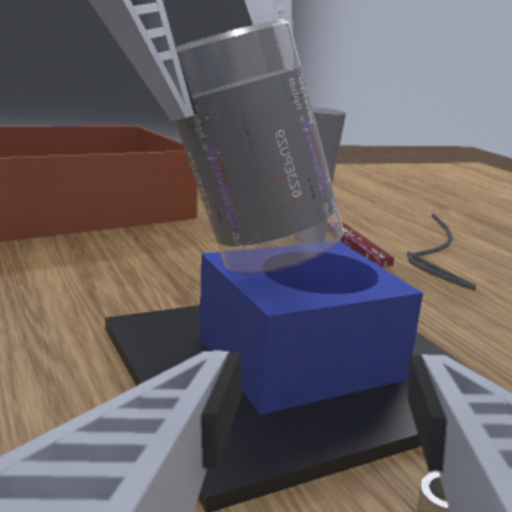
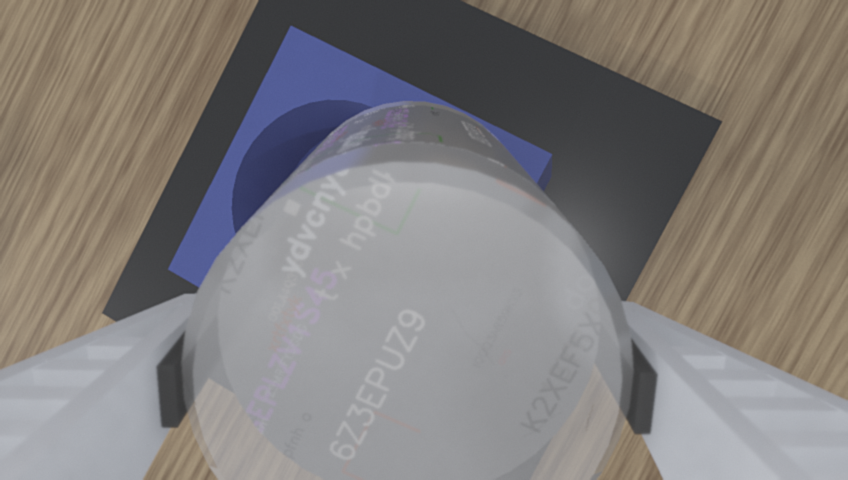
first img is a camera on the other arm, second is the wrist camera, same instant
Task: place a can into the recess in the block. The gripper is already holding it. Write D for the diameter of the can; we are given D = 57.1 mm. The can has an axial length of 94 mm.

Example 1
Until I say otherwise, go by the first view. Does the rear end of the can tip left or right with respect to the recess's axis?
Left

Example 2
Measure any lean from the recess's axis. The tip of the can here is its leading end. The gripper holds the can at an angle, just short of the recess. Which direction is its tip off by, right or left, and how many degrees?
Right, 20 degrees

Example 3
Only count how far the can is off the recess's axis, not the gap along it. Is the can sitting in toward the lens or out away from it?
in

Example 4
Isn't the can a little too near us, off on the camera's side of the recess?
Yes

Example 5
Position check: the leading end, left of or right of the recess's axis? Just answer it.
Left
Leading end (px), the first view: (285, 250)
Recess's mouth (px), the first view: (320, 271)
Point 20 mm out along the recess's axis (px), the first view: (324, 233)
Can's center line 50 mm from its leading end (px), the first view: (253, 143)
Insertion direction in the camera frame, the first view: [-0.11, 0.91, 0.39]
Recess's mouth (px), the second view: (330, 203)
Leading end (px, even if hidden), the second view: (412, 214)
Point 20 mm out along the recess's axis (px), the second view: (306, 197)
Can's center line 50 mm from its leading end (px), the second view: (410, 278)
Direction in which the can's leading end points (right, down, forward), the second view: [-0.02, -0.26, 0.96]
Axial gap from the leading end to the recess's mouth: 16.2 mm
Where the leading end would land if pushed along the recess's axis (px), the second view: (423, 219)
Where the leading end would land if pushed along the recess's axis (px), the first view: (283, 282)

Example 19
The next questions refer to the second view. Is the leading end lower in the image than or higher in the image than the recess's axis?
Lower

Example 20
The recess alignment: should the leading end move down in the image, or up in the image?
Up
